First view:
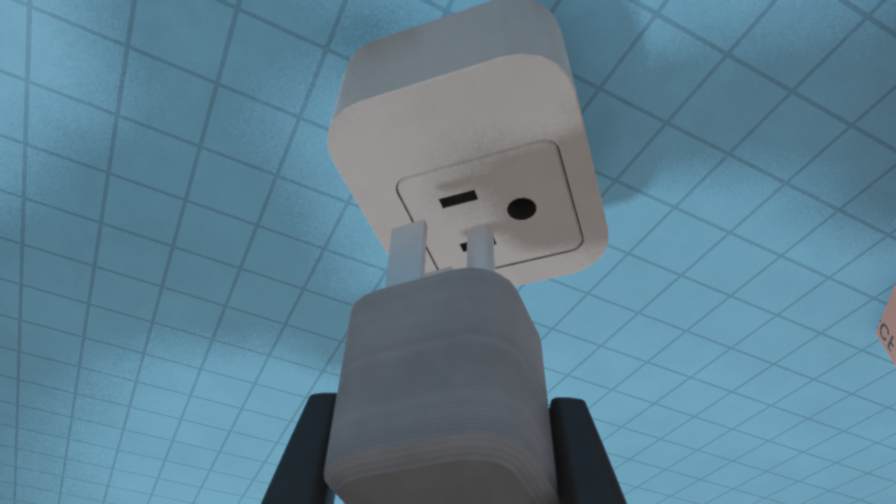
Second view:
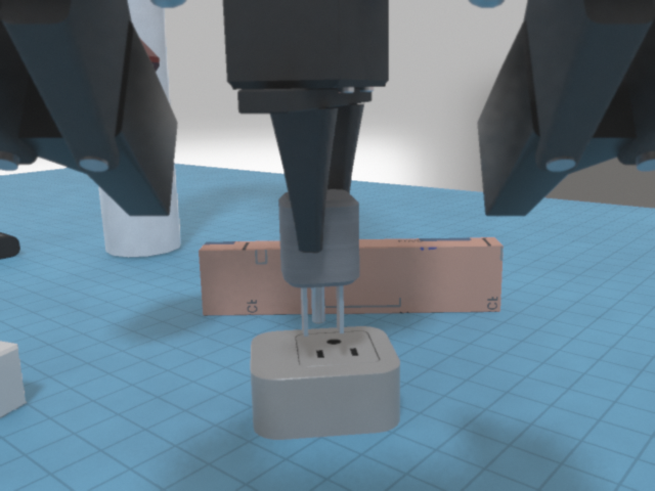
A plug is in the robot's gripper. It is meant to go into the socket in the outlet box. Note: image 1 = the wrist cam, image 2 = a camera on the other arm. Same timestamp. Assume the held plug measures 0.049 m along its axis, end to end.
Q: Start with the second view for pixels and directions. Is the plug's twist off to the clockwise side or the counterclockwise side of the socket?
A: counterclockwise

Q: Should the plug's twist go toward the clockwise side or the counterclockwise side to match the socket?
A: clockwise

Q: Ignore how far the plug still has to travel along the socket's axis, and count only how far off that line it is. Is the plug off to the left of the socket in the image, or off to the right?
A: It's off to the left.

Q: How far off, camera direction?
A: 7.4 mm too close to the camera.
